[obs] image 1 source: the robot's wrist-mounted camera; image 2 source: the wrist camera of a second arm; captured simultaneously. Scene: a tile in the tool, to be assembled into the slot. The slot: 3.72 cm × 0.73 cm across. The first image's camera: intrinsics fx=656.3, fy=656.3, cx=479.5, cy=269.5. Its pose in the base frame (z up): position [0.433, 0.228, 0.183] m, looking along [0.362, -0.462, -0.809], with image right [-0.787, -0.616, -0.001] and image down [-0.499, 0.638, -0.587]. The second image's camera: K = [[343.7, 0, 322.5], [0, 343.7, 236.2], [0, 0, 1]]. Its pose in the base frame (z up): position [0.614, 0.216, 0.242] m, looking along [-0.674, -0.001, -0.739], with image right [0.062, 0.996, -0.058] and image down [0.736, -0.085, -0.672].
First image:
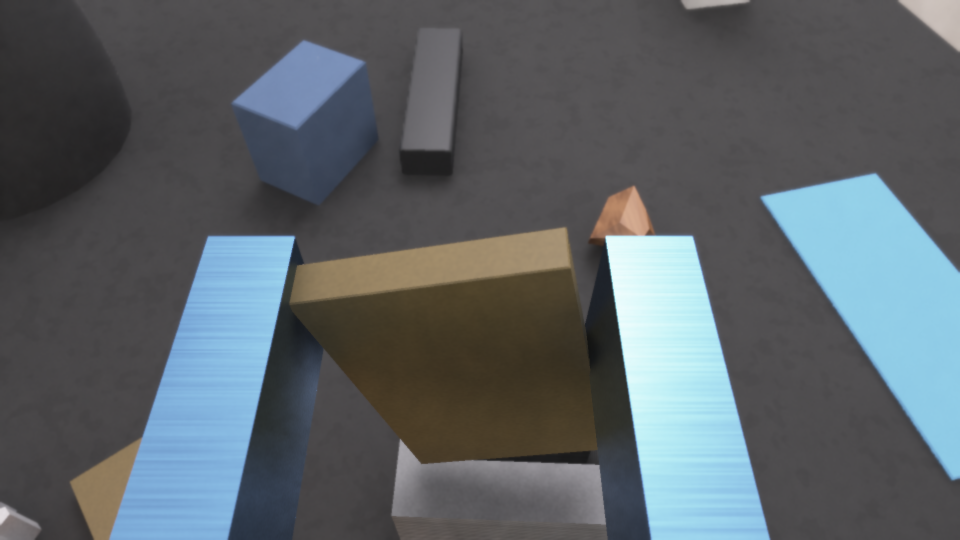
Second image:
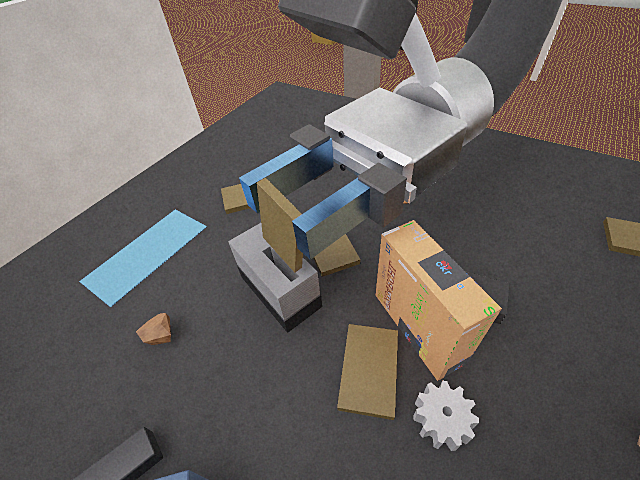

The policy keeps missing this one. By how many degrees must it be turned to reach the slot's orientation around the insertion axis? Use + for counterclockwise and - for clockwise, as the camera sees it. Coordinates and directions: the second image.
-2°

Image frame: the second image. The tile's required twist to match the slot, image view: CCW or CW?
CW

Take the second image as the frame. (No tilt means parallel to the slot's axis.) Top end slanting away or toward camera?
toward

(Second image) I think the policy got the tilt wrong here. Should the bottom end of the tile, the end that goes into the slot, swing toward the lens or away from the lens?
toward

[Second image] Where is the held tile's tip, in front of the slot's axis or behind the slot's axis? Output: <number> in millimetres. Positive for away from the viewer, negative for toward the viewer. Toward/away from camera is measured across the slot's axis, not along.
1.0

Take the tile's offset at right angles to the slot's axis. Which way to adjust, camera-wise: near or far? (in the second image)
Near.

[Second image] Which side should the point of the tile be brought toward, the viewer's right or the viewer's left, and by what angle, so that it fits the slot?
The viewer's right, 5°

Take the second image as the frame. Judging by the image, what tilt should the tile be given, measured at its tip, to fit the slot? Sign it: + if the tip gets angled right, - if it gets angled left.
5°
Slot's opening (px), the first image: (511, 444)
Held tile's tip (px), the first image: (511, 441)
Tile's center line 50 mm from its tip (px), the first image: (443, 305)
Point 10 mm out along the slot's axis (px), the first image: (513, 426)
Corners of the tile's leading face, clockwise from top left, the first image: (423, 434), (602, 418), (606, 449), (421, 464)
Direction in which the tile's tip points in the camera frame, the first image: [0.22, 0.58, 0.79]
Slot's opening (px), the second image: (280, 263)
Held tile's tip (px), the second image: (282, 252)
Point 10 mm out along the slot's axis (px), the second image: (277, 254)
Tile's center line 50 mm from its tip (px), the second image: (280, 209)
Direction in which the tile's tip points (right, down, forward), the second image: [-0.09, 0.54, 0.84]
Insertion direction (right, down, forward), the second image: [0.06, 0.67, 0.74]
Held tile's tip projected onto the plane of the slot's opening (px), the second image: (284, 261)
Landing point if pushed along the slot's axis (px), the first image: (509, 459)

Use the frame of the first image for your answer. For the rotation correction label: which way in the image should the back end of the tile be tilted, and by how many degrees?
Right, 13°

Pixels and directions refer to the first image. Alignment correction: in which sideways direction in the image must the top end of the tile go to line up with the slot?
Right

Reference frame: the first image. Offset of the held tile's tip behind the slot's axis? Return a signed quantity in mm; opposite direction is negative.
-3.2
